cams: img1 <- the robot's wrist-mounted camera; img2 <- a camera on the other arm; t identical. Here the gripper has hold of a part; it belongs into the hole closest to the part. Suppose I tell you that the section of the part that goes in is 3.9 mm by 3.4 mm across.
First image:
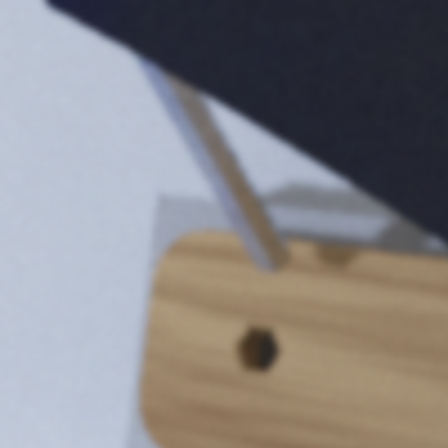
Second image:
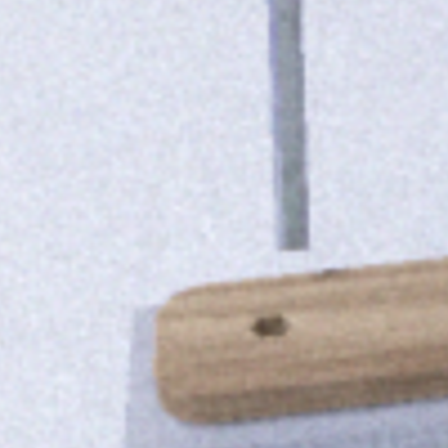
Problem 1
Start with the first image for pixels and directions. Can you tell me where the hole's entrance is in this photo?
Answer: (257, 349)
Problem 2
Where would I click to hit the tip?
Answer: (274, 259)
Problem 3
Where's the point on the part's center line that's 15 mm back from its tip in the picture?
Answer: (220, 165)
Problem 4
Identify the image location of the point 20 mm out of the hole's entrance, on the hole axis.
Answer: (144, 324)
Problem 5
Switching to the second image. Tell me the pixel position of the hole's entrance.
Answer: (271, 324)
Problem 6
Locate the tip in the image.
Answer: (293, 250)
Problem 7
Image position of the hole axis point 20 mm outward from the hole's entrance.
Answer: (250, 168)
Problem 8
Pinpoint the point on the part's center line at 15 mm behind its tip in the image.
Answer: (288, 120)
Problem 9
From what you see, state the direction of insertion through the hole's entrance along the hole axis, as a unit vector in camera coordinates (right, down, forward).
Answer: [0.05, 0.86, 0.51]
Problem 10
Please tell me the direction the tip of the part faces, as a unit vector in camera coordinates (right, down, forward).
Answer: [0.03, 1.00, 0.04]
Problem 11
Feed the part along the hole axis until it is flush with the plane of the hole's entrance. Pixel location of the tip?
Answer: (297, 281)
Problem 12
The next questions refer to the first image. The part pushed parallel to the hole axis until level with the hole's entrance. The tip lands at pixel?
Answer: (296, 265)
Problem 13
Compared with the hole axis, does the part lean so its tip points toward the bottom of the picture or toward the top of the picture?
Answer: down
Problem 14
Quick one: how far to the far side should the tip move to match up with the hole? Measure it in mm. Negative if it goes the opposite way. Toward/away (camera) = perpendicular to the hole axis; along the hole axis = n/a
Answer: 2.5
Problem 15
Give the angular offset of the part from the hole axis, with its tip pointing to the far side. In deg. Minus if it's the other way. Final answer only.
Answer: 3
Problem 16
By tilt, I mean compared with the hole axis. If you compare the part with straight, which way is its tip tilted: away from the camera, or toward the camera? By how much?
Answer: Away from the camera, 3 degrees
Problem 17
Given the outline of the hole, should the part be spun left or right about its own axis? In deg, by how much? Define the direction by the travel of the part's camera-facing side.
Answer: Unclear from this view: probably between 12° left and 17° right. I'd look again from closer, or from another side.
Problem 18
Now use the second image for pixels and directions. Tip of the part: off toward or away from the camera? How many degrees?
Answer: Toward, 28°
